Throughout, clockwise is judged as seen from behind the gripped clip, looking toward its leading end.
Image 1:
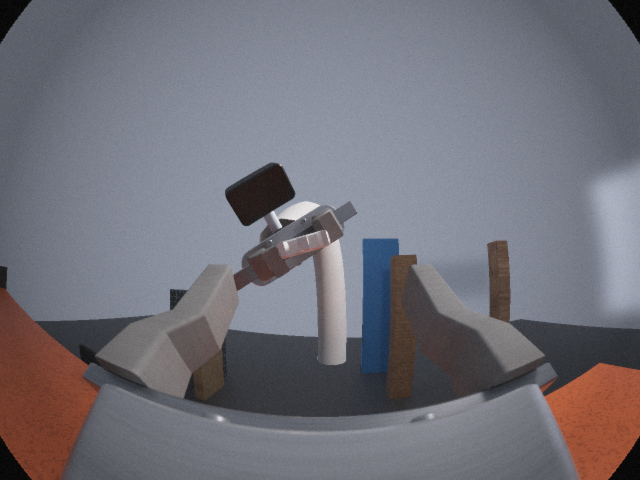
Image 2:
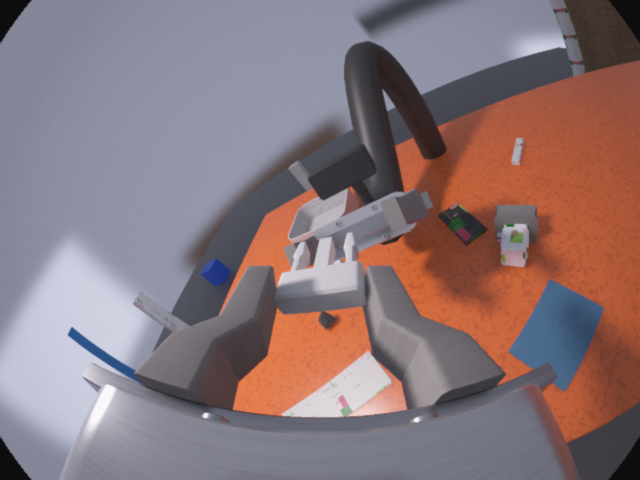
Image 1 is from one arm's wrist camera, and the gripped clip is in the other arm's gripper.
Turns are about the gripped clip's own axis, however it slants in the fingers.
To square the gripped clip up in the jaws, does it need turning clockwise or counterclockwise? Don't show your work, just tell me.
Clockwise
